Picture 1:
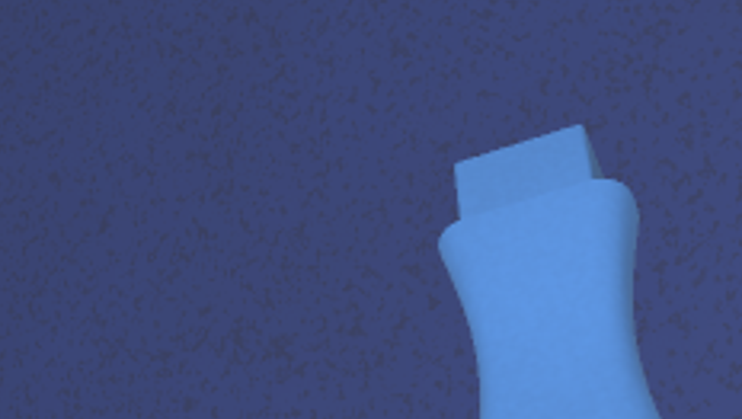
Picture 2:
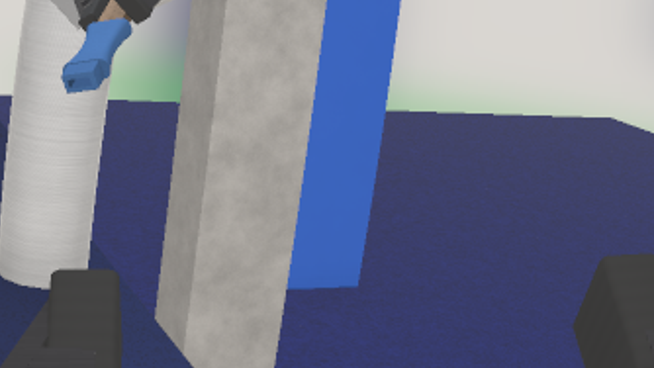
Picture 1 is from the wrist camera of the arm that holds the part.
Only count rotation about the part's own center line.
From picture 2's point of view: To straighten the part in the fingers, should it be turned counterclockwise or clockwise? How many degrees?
Counterclockwise, 23°

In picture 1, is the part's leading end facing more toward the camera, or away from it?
Away
